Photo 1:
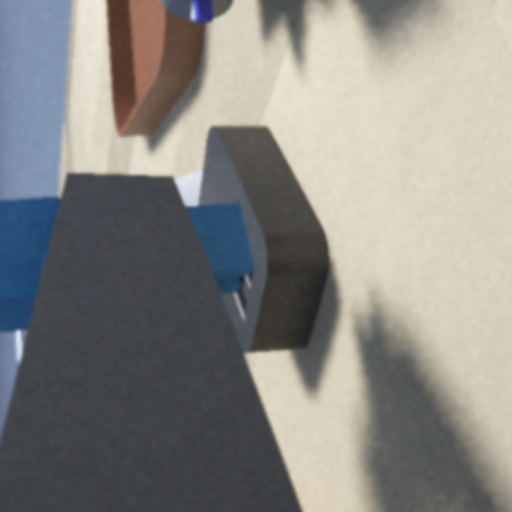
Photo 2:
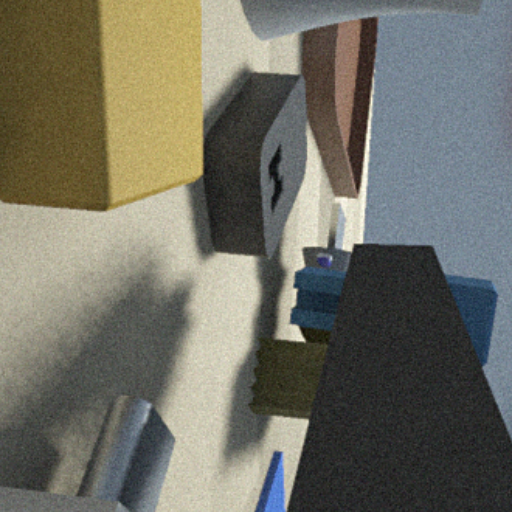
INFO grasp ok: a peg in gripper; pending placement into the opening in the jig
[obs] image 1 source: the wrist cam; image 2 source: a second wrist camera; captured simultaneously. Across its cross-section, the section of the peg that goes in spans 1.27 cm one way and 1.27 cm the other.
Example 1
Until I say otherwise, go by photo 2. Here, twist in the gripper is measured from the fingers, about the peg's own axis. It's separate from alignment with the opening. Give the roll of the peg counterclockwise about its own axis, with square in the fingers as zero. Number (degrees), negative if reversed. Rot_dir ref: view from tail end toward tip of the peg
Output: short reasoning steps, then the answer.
Across its tip, its midline runs from (296, 319) to (301, 268)
Square in the fingers, that would run from (299, 314) to (297, 273)
So it's rolled about 29° clockwise
Answer: -29
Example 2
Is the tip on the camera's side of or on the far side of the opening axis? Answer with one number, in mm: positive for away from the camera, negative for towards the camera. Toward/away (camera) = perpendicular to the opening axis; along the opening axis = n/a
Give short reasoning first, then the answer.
Photo 2: tip at (298, 294), opening at (276, 178)
Photo 1: tip at (237, 248), opening at (240, 274)
Let g be the gap along the axis, d the offset away from photo 2's camera, and s the offset downward in photo 2
s ≈ 27.7 mm
In photo 2 it looks 7.0 mm out along the axis: 0.98 g + 0.22 d - 0.02 s = 7.0
In photo 1 it looks -4.8 mm across the axis (down is positive): -0.96 d - 0.29 s = -4.8
Solving: g = 8.5 mm, d = -3.4 mm
Answer: -3.4
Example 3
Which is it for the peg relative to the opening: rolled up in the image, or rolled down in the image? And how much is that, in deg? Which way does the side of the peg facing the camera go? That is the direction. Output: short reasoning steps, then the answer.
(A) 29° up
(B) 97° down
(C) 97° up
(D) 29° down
Across its tip, its midline runs from (296, 319) to (301, 268)
Matched to the opening, that would run from (299, 314) to (297, 273)
So it's rolled about 29° up in the image
Answer: A
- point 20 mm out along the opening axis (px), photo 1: (150, 278)
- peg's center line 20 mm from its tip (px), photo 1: (131, 257)
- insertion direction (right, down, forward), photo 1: [1.00, -0.04, 0.09]
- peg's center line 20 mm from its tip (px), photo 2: (379, 306)
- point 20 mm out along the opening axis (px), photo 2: (356, 185)
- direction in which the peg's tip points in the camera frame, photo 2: [-0.98, -0.14, 0.14]
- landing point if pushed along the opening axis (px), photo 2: (264, 291)
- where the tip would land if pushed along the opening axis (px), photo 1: (280, 246)
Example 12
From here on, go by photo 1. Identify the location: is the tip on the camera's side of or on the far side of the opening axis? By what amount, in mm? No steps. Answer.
27.4 mm to the camera's side
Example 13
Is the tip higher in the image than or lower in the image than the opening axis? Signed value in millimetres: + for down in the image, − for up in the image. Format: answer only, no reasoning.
-5.2
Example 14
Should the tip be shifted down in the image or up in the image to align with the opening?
down
